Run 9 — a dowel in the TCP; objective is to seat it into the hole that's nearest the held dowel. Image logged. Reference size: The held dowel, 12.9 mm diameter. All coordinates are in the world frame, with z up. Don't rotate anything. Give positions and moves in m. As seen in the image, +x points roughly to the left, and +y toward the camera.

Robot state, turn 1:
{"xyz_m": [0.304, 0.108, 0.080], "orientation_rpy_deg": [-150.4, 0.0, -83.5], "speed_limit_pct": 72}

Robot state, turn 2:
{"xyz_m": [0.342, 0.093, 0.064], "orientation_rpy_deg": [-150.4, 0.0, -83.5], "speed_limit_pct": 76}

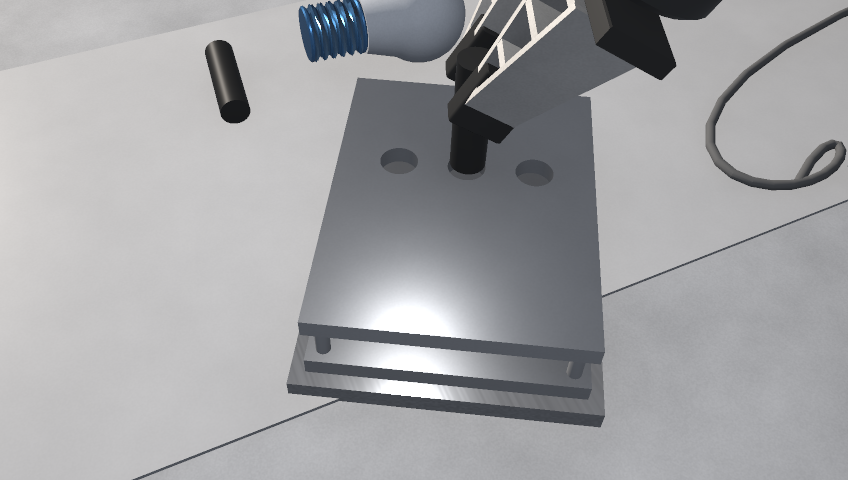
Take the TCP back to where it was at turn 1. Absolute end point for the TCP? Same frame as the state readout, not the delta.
[0.304, 0.108, 0.080]

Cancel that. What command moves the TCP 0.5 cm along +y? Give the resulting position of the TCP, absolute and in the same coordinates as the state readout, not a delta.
[0.342, 0.098, 0.064]
